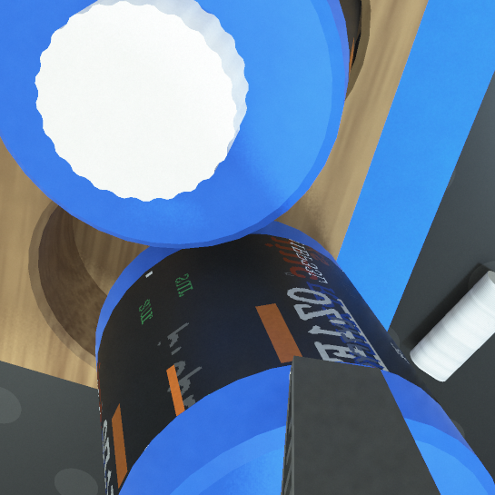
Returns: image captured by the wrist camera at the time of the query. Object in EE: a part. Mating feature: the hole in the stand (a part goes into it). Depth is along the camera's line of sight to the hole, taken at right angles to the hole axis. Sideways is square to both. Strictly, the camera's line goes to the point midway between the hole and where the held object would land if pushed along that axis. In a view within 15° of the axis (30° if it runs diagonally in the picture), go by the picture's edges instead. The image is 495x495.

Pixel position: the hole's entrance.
[154, 286]
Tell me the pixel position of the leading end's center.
[228, 335]
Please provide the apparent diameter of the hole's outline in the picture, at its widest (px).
246 px
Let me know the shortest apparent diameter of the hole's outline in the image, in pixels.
203 px
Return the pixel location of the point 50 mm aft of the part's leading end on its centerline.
[275, 460]
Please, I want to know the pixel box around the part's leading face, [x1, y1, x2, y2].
[103, 221, 344, 435]
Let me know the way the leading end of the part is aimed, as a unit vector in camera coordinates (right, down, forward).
[-0.25, -0.42, 0.87]
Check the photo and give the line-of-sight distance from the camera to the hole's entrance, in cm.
22.6 cm
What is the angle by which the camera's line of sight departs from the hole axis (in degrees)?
34°
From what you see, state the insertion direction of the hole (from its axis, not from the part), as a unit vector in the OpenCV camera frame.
[0.11, -0.48, 0.87]
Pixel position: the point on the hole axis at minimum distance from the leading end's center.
[133, 327]
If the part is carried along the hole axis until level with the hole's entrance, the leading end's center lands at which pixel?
[242, 293]
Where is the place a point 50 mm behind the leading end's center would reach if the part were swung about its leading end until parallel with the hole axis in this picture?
[183, 476]
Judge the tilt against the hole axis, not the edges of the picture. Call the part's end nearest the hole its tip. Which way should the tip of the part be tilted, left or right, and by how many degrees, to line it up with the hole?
Right, 18 degrees
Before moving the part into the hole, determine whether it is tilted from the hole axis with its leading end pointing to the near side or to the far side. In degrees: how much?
Far side, 11°
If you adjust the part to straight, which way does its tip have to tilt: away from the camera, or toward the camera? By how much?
Toward the camera, 11 degrees
